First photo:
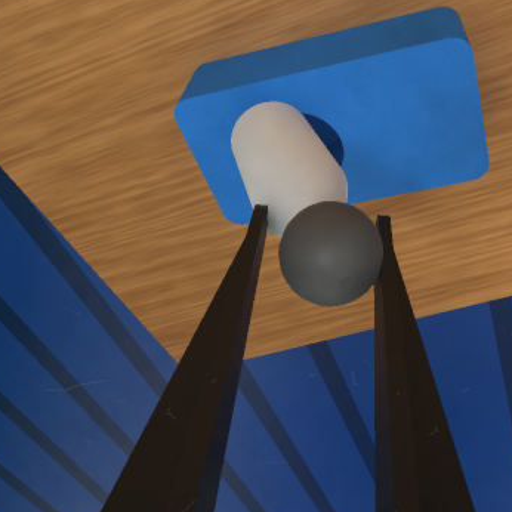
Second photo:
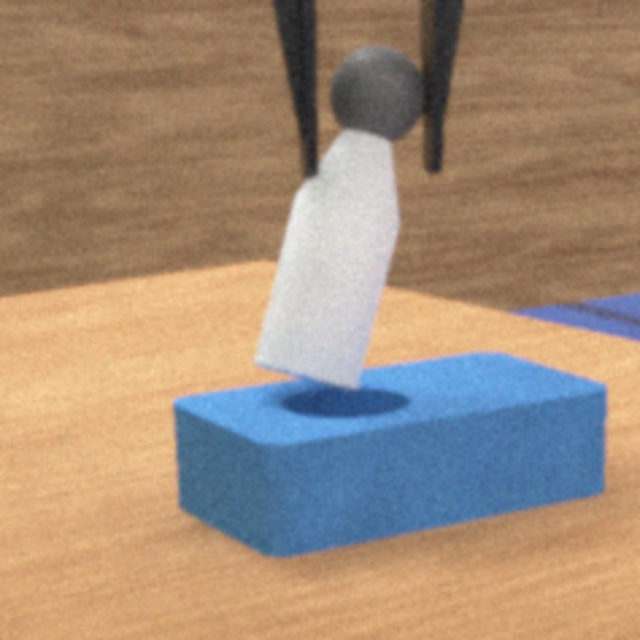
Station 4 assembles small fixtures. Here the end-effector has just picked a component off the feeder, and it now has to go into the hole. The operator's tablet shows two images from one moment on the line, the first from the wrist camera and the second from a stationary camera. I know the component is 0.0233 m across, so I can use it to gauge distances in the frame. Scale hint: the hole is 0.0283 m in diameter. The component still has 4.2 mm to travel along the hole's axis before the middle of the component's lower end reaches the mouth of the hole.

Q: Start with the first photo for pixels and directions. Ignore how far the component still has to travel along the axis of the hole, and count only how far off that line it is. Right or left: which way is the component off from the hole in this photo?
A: It's off to the left.
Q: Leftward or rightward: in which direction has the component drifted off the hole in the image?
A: Leftward
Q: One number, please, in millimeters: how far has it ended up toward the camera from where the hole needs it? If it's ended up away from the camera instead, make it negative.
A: +6 mm
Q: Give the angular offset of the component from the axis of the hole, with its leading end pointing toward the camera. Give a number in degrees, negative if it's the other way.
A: -14
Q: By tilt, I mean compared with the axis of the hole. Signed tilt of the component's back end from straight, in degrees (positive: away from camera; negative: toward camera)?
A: -14°
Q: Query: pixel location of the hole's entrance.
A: [297, 152]
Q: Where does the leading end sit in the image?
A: [271, 138]
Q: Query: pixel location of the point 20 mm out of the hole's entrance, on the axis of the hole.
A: [291, 192]
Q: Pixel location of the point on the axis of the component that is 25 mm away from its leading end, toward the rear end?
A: [289, 174]
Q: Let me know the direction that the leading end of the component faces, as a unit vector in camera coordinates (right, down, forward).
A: [-0.32, -0.41, 0.85]
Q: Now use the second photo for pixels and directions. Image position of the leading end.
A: [304, 378]
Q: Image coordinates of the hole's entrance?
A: [345, 402]
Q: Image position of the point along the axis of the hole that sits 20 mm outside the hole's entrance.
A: [343, 310]
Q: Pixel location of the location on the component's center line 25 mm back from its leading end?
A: [333, 266]
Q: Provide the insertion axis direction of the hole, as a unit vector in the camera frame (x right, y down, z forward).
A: [0.02, 0.93, 0.36]
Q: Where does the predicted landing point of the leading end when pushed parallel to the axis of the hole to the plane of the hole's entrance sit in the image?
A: [305, 397]
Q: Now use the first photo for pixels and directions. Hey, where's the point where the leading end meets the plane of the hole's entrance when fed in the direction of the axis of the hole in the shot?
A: [272, 131]
